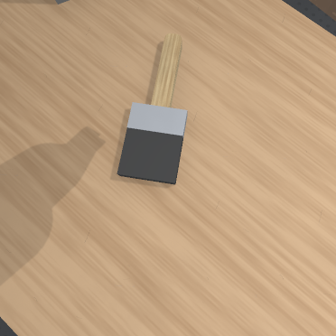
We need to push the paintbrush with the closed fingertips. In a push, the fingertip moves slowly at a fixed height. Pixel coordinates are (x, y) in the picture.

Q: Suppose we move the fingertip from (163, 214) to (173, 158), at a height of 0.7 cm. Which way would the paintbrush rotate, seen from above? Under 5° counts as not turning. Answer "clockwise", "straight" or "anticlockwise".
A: anticlockwise
